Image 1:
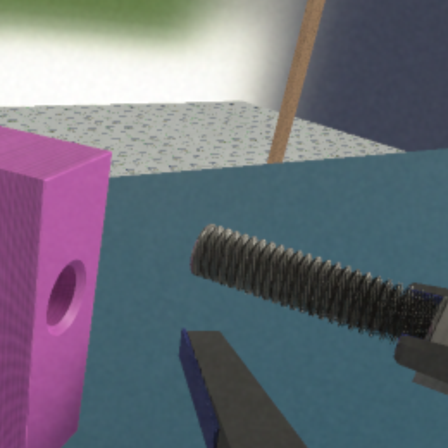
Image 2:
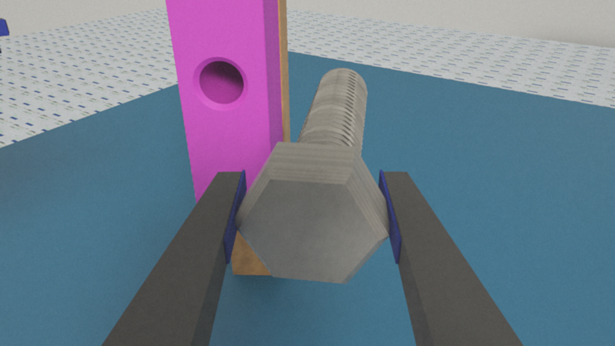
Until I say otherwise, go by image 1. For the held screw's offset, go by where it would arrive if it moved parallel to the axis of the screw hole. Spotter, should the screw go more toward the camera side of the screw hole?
Yes
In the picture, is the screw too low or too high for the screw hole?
It's too high in the picture.
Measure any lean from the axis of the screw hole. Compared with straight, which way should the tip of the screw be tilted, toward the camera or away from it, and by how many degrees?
Toward the camera, 6°
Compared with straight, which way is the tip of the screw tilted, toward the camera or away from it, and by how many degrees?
Away from the camera, 6°
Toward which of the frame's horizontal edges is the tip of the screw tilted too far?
Toward the top edge
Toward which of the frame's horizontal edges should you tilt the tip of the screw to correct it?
Toward the bottom edge
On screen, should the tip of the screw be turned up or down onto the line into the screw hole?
down
